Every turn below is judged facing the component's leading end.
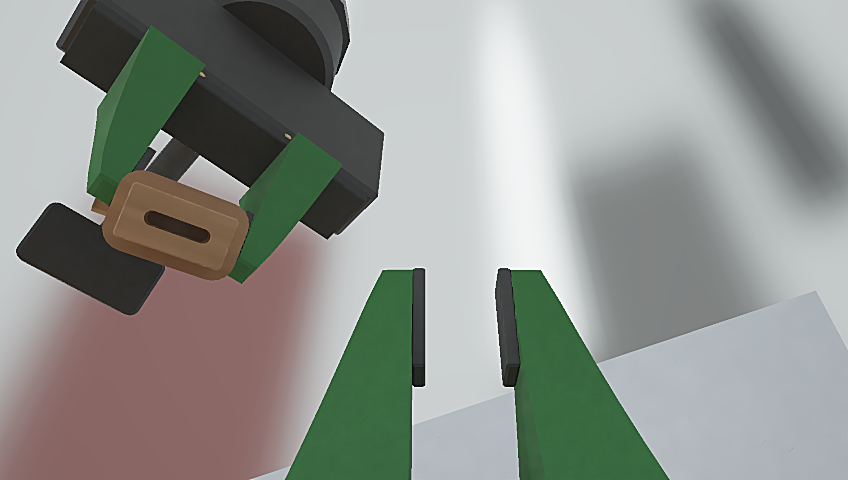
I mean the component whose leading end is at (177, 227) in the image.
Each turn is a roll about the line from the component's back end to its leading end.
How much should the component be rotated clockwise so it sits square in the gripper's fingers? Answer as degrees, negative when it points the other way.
+12
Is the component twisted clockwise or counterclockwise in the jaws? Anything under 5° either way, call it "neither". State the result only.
Counterclockwise
